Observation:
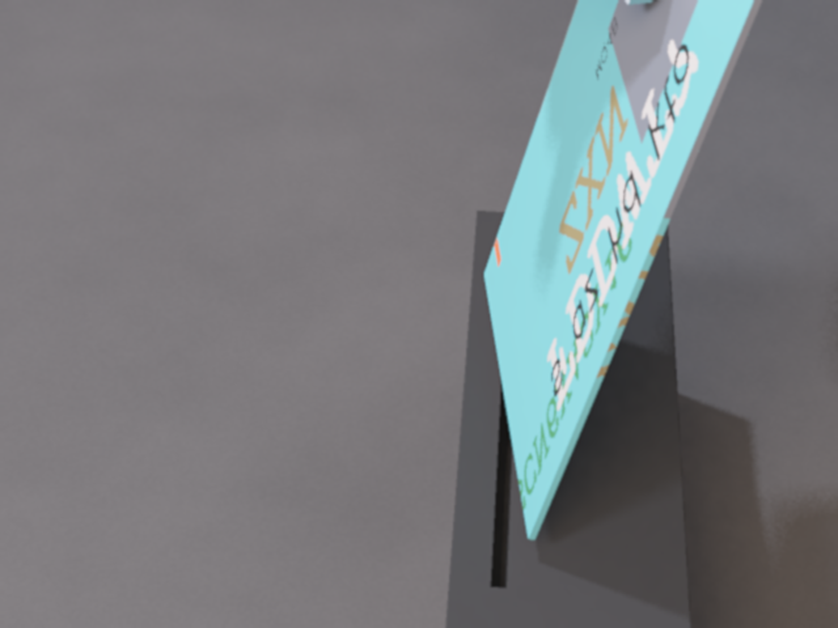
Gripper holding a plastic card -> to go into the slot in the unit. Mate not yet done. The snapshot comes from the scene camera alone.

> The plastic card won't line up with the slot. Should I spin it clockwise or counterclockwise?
Spin it 9° clockwise.
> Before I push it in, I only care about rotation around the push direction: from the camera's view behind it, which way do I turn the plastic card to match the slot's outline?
Clockwise
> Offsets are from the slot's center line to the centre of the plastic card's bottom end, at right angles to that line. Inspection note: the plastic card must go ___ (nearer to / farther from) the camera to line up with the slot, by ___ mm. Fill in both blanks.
Nearer to, 5.0 mm
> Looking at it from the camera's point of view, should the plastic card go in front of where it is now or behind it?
front
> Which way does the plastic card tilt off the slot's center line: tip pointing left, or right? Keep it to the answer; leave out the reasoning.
Left
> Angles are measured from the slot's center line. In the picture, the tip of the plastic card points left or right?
left
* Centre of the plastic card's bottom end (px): x=507, y=397
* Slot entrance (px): x=505, y=441
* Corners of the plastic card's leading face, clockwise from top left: x=484, y=280, x=490, y=281, x=533, y=532, x=526, y=532
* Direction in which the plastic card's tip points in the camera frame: [-0.23, 0.73, 0.64]
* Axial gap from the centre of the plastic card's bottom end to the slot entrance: 3.9 mm
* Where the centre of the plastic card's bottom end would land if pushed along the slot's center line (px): x=505, y=417
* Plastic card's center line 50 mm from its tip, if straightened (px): x=530, y=109
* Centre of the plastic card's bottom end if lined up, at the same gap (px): x=507, y=421
